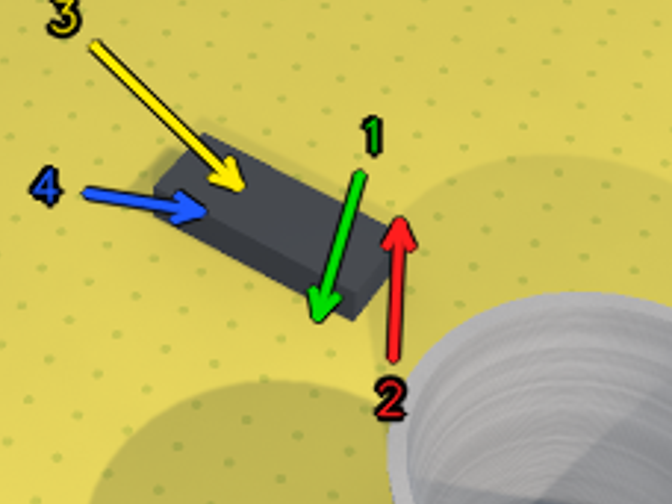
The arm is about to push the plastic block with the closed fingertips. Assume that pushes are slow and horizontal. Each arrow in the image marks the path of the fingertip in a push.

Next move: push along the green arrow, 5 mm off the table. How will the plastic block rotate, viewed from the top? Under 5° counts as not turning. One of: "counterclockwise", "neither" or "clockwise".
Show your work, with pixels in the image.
The push goes from [360, 175] to [317, 316].
In the image, it goes mostly down.
The center of mass is at [276, 224].
The push's line passes right of the center of mass.
Pushing down, right of the center of mass, turns it clockwise.
Answer: clockwise
